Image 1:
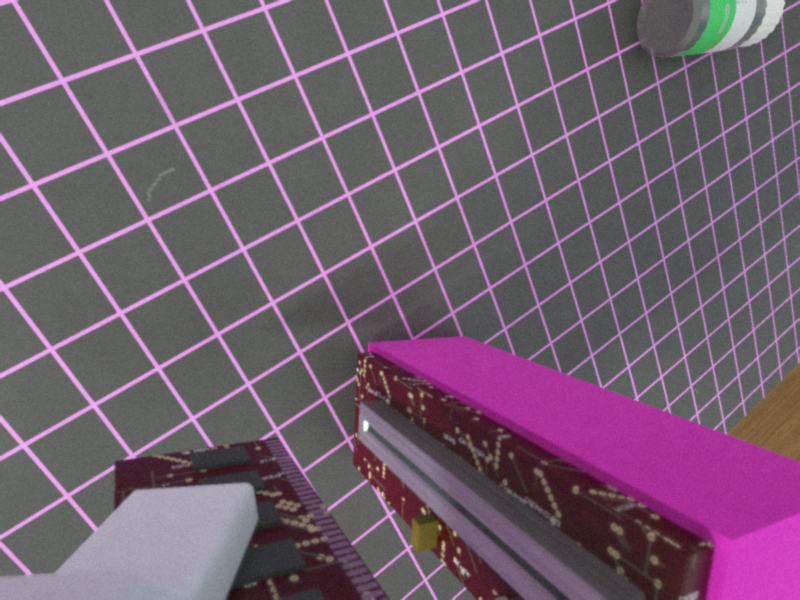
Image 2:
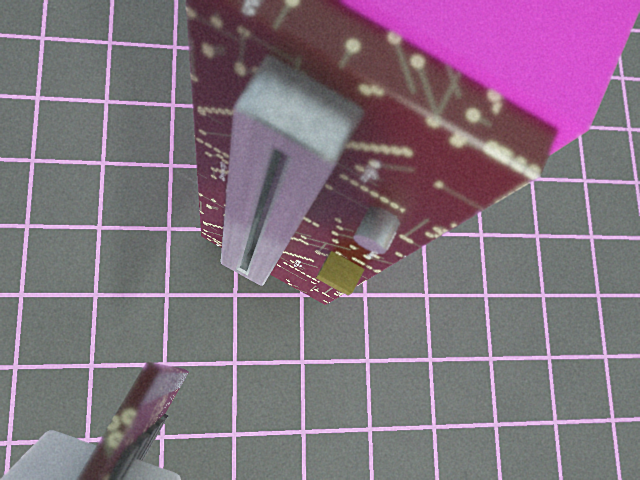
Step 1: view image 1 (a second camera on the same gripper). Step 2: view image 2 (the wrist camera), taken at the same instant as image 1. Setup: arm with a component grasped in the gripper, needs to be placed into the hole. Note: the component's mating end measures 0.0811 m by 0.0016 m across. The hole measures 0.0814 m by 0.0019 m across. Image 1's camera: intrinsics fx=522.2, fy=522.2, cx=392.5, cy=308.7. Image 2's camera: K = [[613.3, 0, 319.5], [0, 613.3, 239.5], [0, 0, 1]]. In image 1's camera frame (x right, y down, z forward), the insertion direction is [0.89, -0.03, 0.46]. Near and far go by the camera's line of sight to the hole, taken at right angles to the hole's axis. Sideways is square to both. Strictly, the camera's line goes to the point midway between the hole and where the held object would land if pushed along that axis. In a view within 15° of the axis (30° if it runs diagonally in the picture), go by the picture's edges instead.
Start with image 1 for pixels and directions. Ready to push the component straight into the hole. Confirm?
Yes. It's lined up and straight, so push it straight in.
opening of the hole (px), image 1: (440,493)
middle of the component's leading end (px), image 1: (332,519)
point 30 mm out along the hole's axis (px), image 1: (312,523)
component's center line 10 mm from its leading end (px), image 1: (283,530)
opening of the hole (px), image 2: (253,234)
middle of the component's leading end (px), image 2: (176,368)
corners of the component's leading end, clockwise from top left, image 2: (149,361), (182,368), (189,371), (163,369)
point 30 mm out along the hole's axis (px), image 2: (162,392)
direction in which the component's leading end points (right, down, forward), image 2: [0.46, -0.85, 0.27]
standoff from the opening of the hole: 25.8 mm
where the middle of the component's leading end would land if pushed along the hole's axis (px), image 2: (253,234)
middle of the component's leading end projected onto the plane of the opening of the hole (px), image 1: (441,494)
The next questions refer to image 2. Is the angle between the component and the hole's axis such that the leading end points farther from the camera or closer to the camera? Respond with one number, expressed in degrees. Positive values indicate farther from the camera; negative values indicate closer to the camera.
-0.1
